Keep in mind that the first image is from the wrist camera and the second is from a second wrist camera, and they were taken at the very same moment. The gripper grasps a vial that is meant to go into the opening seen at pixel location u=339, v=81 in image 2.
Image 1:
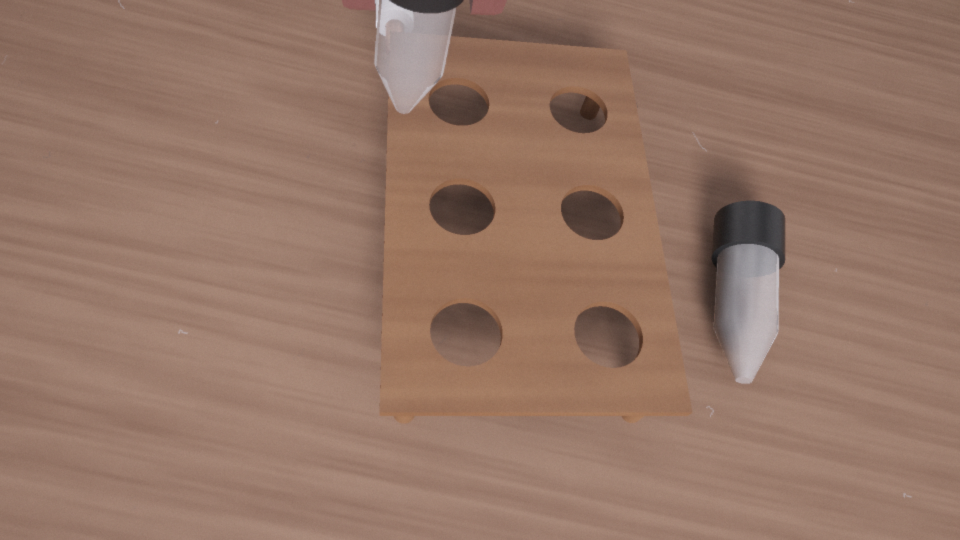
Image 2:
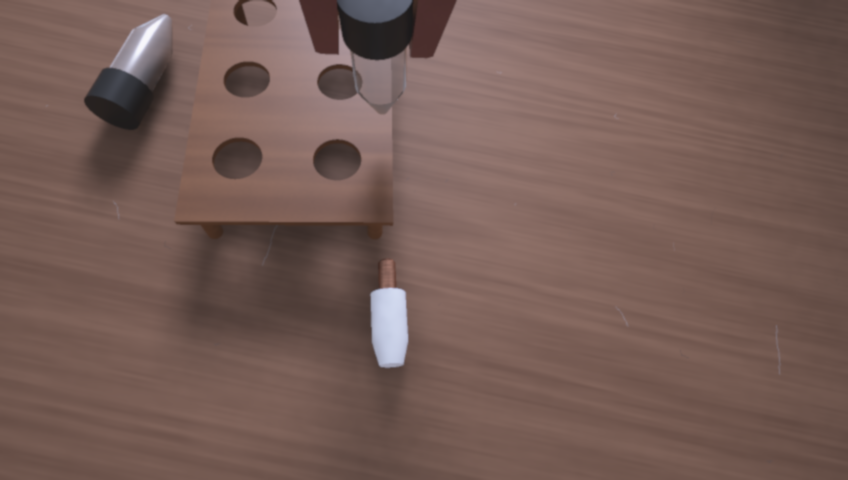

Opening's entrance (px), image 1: (462, 206)
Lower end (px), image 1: (403, 107)
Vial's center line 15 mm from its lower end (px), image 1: (410, 55)
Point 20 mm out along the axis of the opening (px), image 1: (474, 152)
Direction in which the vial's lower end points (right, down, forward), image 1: [-0.19, 0.50, 0.84]
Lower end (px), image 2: (382, 109)
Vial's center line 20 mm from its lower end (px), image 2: (379, 66)
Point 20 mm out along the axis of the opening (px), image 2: (335, 35)
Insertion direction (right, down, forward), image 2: [-0.08, 0.38, 0.92]
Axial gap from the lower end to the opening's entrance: 10 mm
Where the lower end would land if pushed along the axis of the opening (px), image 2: (381, 129)
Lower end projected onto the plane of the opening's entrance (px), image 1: (401, 135)

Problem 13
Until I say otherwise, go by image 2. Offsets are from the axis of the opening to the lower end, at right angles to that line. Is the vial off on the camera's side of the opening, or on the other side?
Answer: the camera's side

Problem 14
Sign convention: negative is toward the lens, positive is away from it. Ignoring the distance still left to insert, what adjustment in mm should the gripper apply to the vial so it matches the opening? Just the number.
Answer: 19

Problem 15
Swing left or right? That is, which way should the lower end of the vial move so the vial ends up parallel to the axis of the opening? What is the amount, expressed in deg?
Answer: Left, 3°

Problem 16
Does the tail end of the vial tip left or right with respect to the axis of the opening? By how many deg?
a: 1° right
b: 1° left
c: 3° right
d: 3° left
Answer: d

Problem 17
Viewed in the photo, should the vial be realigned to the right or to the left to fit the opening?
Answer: Left

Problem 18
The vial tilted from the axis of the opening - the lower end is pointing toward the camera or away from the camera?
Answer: Away

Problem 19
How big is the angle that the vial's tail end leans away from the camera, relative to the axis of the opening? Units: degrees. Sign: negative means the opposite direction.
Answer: -3
